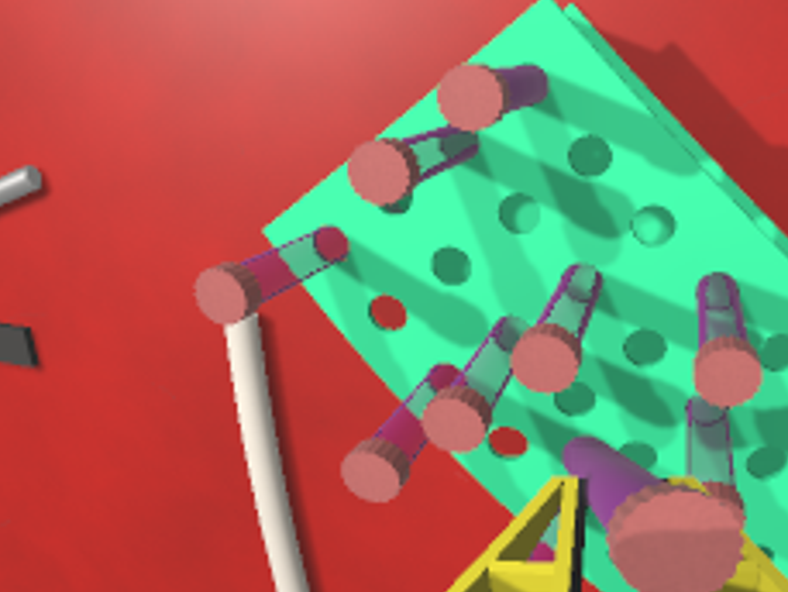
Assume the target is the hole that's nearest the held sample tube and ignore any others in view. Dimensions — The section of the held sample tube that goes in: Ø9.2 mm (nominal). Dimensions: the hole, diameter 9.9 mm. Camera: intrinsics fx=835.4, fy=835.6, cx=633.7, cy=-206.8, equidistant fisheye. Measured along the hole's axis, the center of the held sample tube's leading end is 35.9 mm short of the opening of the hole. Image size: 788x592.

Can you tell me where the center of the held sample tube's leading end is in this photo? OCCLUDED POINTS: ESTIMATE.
(585, 456)
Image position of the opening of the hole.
(574, 399)
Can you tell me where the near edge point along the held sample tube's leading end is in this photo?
(590, 437)
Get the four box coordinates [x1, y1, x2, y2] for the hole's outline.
[553, 380, 596, 416]
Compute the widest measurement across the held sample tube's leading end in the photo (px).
43
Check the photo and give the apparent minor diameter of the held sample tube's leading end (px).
39
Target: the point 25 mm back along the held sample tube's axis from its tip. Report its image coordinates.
(598, 470)
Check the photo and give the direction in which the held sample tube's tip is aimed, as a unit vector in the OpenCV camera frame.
[-0.14, 0.64, 0.76]
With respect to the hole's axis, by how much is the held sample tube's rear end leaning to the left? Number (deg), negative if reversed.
-5
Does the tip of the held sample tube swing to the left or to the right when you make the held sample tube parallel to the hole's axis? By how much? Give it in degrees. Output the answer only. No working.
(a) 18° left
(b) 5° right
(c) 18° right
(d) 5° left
b
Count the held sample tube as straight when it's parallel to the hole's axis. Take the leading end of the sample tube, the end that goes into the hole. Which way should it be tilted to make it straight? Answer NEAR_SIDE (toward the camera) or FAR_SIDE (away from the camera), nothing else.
NEAR_SIDE
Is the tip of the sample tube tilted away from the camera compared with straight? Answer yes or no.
yes
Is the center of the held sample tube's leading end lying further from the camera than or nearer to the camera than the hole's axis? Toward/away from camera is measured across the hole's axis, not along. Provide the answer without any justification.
Nearer
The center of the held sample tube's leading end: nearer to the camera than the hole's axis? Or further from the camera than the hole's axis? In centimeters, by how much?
0.47 cm nearer
